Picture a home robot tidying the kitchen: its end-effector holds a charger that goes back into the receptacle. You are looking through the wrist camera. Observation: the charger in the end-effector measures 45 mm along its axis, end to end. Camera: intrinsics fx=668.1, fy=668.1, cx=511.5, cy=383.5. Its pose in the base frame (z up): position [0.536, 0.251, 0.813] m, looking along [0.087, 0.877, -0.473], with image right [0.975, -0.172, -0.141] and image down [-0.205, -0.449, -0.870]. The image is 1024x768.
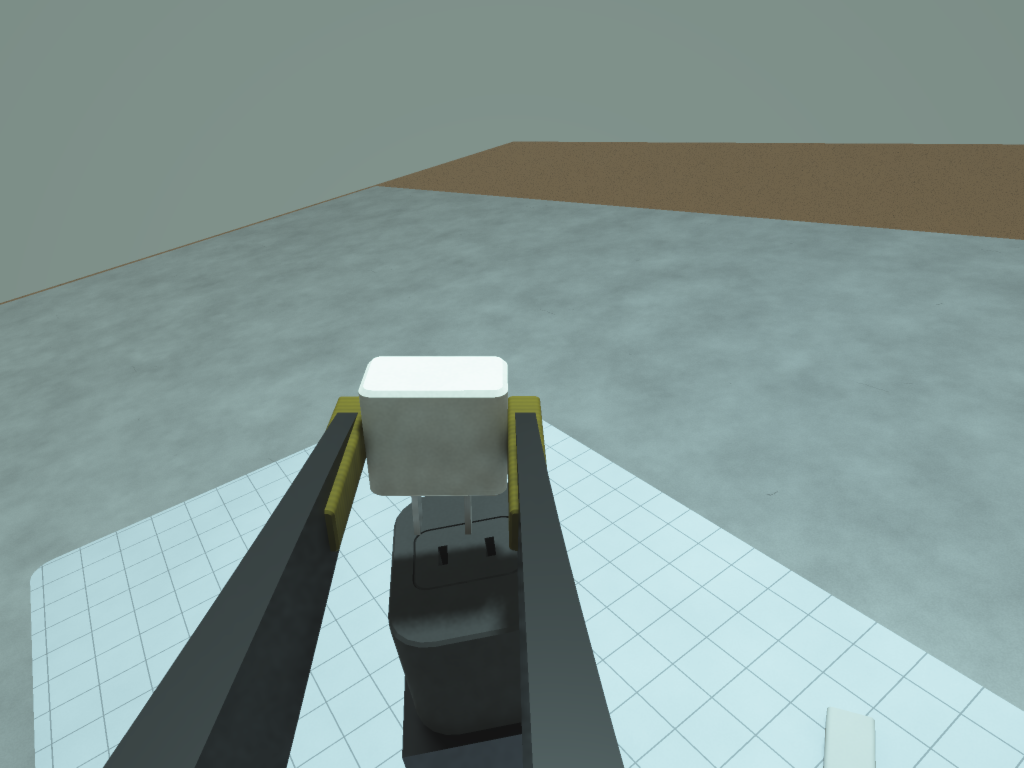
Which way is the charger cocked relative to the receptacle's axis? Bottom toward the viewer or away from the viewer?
away
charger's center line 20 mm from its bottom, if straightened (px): (428, 463)

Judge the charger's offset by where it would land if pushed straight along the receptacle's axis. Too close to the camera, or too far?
Too close.

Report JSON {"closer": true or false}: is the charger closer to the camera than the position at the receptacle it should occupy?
{"closer": true}
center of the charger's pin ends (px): (443, 527)
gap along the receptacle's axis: 10.9 mm

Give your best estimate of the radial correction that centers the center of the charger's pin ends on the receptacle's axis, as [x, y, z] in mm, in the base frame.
[4.2, 1.8, 0.0]

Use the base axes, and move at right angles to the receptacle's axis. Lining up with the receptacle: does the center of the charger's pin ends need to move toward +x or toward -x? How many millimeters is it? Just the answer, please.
4.2 mm +x

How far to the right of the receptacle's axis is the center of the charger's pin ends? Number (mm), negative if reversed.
-4.3

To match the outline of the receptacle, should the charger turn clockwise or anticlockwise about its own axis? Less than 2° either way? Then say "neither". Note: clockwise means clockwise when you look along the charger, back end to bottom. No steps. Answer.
anticlockwise

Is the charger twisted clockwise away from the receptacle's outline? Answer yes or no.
Yes
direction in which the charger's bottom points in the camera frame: [-0.01, 0.87, 0.50]

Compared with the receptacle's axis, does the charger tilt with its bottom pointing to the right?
no

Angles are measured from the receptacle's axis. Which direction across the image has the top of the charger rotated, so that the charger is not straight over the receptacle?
Right

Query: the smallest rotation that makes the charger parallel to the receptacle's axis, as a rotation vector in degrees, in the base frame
[-3, -8, 0]
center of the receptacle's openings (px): (466, 550)

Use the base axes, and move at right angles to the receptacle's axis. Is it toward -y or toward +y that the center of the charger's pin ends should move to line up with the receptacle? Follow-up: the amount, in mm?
1.8 mm +y
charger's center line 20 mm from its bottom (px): (440, 463)

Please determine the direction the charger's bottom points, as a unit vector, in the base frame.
[-0.14, 0.05, -0.99]
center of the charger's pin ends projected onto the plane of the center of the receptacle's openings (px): (451, 559)
